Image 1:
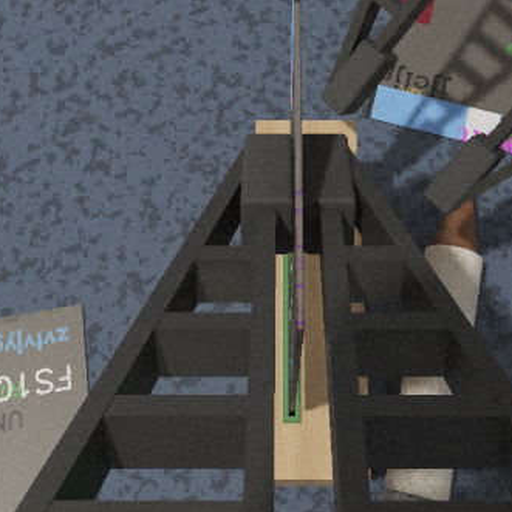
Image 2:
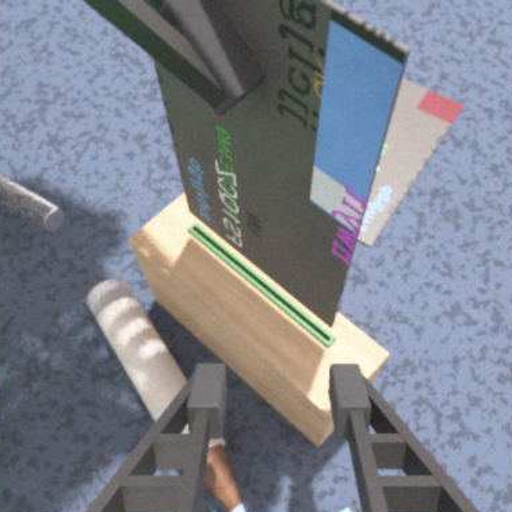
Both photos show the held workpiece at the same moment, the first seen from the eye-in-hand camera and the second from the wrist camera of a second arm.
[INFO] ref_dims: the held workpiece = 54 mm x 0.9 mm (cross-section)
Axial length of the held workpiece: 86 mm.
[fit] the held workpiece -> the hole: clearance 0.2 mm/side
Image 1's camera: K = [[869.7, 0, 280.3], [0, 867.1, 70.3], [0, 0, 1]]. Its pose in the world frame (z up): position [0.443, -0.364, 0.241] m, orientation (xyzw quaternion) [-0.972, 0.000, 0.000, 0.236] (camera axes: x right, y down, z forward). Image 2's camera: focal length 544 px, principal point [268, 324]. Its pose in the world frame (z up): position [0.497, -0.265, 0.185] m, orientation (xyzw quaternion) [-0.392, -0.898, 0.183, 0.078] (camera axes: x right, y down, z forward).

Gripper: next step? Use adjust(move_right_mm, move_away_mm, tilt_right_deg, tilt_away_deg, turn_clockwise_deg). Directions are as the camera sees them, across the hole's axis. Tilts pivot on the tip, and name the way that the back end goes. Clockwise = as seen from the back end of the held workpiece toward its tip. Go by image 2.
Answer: adjust(0.0, 0.0, 0, 0, 0)
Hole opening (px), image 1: [291, 287]
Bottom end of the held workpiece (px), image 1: [291, 278]
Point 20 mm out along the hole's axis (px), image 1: [292, 264]
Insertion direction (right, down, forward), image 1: [0.00, 0.46, 0.89]
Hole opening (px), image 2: [258, 280]
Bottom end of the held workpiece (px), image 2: [257, 266]
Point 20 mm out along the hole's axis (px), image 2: [256, 245]
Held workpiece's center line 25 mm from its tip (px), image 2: [255, 215]
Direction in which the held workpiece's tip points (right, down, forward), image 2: [0.00, 0.39, 0.92]
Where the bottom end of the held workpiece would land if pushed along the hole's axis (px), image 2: [258, 280]
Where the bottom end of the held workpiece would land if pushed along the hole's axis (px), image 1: [291, 287]
